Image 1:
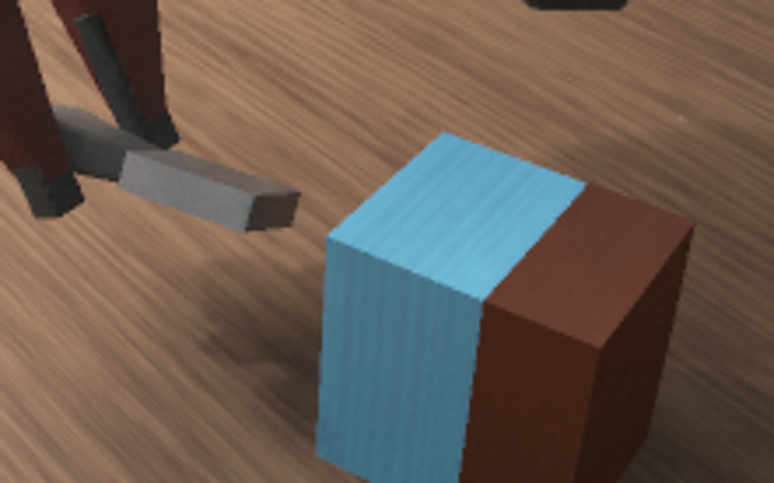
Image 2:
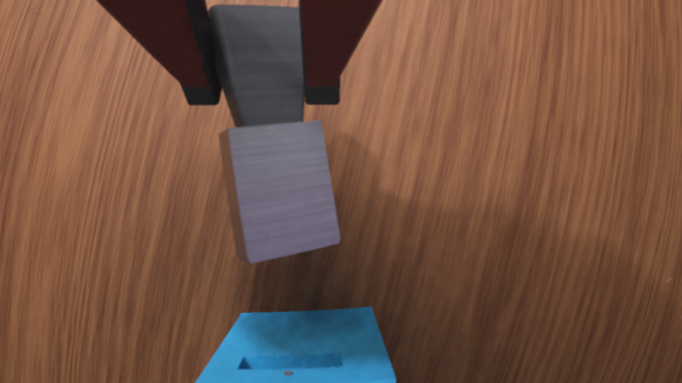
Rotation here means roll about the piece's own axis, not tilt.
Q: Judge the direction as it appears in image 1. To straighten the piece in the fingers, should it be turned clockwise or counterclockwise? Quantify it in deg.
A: Counterclockwise, 30 degrees
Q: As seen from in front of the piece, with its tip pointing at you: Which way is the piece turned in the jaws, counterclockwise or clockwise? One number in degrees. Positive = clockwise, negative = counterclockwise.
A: 30
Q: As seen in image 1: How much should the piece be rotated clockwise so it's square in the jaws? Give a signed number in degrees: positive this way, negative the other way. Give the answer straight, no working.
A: -30
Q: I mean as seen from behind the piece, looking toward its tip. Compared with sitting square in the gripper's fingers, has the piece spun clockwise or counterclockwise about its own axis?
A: Counterclockwise
